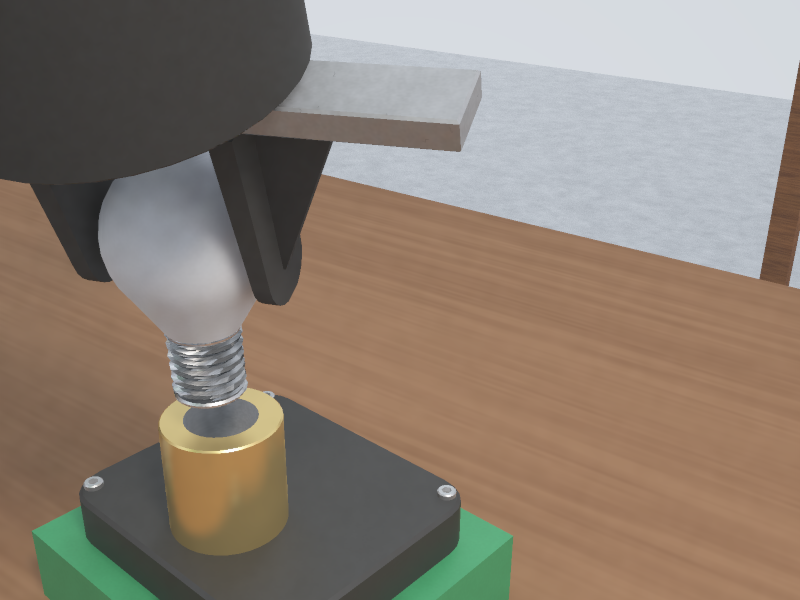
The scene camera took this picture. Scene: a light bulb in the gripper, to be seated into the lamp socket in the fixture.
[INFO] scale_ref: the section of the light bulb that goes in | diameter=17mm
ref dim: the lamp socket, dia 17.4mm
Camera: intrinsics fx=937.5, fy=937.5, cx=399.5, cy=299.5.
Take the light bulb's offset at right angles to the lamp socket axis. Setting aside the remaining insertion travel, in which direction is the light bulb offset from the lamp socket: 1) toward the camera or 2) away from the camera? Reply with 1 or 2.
1
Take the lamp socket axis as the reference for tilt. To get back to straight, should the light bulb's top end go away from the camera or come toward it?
Away
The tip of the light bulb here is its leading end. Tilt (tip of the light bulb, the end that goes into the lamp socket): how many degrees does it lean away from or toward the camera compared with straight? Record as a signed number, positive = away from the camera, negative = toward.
2°
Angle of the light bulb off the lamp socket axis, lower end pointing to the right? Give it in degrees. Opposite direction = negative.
1
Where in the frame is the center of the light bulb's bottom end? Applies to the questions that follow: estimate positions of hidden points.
(210, 390)
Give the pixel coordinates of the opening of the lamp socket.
(221, 416)
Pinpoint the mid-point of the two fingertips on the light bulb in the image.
(196, 280)
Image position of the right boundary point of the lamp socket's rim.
(258, 412)
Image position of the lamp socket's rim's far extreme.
(219, 397)
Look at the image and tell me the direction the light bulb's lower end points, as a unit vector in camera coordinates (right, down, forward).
[0.01, 0.89, 0.46]
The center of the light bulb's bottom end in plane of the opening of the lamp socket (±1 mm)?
No
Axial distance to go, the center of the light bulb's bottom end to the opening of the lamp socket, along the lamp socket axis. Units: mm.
8 mm
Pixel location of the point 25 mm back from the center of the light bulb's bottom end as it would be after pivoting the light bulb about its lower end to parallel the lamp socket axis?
(201, 290)
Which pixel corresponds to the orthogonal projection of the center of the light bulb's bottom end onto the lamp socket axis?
(218, 387)
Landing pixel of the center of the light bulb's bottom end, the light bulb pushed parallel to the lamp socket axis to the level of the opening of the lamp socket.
(213, 419)
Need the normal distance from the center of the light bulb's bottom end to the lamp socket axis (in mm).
2
